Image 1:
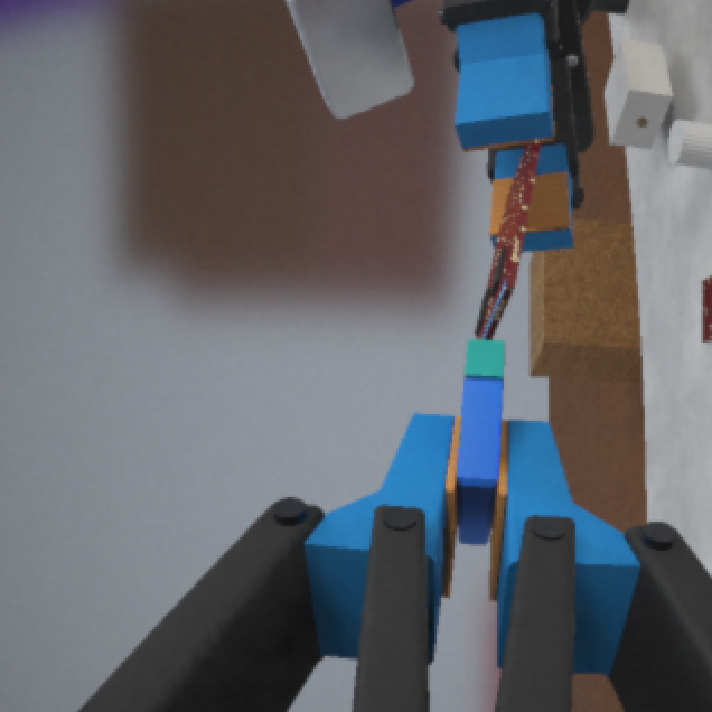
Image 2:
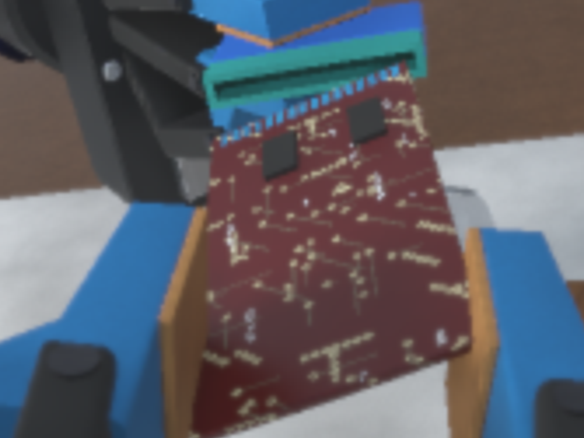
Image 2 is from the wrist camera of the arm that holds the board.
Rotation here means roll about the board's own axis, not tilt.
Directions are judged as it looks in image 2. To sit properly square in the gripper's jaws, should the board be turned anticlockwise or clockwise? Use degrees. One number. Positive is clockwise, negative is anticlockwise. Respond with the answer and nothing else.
26
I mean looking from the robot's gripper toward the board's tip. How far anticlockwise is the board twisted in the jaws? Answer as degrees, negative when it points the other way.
26
